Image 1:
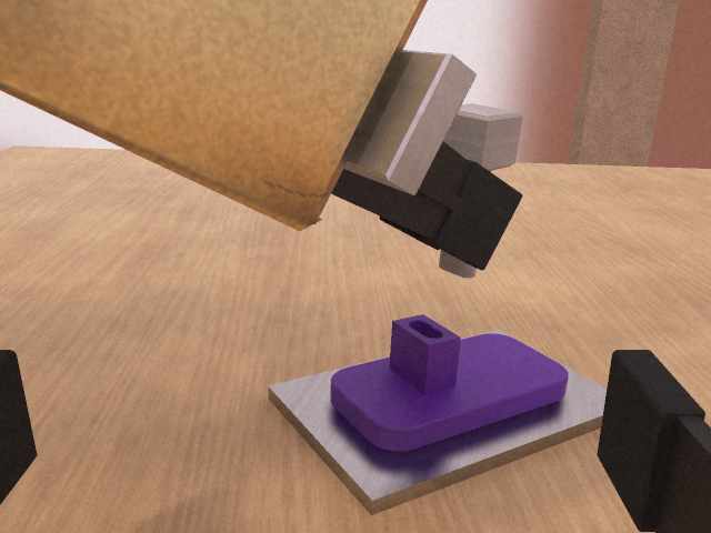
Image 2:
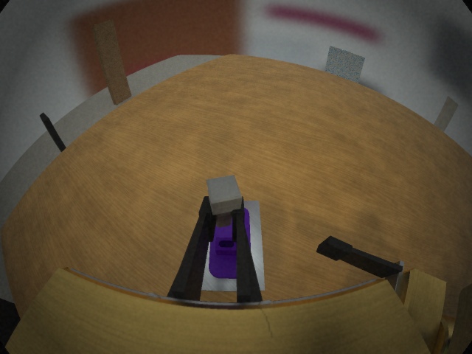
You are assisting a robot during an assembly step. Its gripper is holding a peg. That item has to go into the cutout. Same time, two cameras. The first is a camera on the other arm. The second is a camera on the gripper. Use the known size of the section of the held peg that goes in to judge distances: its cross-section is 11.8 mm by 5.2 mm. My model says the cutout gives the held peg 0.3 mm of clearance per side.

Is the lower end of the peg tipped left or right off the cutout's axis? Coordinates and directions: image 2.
Left
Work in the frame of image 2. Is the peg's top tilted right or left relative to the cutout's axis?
Right
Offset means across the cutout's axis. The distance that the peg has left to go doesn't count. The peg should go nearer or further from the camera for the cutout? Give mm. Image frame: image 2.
Nearer, 11 mm.
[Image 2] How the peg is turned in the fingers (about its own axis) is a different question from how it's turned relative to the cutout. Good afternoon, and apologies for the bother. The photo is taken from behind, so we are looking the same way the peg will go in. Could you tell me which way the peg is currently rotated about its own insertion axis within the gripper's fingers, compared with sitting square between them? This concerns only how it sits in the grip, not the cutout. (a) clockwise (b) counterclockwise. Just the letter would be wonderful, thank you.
b
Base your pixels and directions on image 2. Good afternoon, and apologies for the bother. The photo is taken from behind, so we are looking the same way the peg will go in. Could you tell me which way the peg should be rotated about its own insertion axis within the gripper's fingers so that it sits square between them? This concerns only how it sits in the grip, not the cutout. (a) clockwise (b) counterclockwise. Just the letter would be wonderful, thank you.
a
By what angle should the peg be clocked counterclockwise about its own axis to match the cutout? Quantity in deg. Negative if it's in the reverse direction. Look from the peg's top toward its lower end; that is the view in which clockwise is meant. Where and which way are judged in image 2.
-15
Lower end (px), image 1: (456, 271)
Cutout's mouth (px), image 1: (425, 328)
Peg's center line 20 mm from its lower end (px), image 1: (466, 204)
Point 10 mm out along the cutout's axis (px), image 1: (428, 296)
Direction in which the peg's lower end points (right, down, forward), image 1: [-0.07, 0.92, 0.39]
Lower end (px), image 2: (223, 223)
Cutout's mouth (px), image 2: (226, 243)
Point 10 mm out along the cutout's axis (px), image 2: (225, 239)
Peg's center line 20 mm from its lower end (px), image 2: (223, 210)
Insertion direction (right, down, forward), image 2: [0.00, 0.65, 0.76]
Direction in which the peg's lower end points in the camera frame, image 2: [-0.05, 0.65, 0.76]
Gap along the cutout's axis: 15 mm
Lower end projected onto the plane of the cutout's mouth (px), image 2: (224, 231)
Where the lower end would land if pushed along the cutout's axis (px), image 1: (451, 320)
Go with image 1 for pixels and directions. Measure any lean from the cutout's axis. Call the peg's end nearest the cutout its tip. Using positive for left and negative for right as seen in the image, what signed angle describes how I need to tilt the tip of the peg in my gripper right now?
-2°
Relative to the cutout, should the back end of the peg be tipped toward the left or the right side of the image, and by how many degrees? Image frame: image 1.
Toward the left side, 2 degrees
